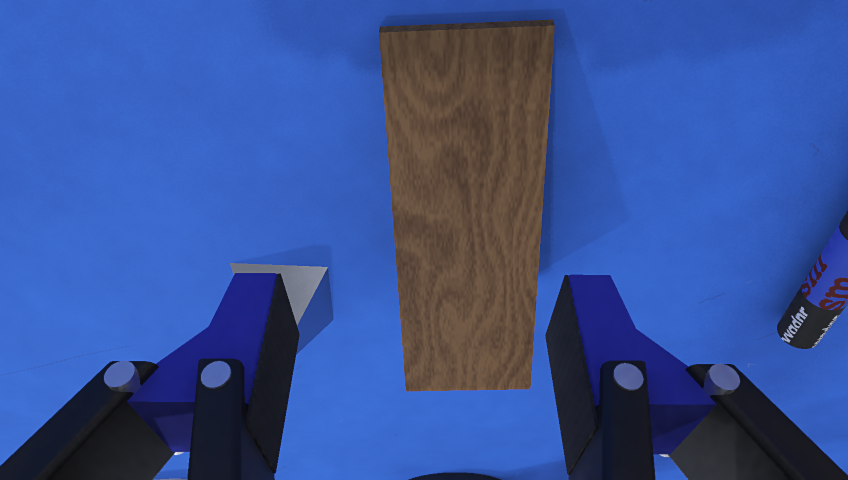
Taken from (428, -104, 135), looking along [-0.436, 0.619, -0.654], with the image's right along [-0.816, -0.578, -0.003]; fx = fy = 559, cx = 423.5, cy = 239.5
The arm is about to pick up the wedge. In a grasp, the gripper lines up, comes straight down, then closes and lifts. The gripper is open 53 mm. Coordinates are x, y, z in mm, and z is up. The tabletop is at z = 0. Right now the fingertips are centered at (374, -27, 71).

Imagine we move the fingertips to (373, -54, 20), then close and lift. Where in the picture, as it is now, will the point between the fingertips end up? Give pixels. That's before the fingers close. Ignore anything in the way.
(491, 67)

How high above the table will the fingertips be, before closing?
20 mm

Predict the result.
The fingers miss it, and close on air.
